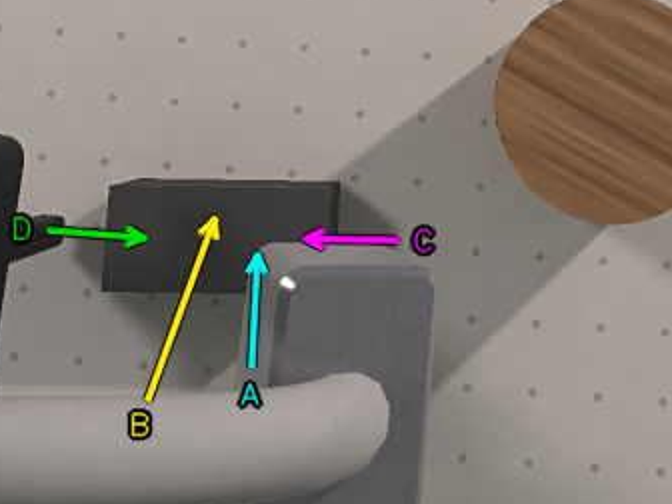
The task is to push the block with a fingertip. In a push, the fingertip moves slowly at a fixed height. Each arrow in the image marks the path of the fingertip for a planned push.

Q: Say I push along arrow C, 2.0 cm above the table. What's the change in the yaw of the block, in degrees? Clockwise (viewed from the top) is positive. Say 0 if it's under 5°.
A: 0

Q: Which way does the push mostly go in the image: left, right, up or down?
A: left

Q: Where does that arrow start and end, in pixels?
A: From (395, 240) to (305, 238)
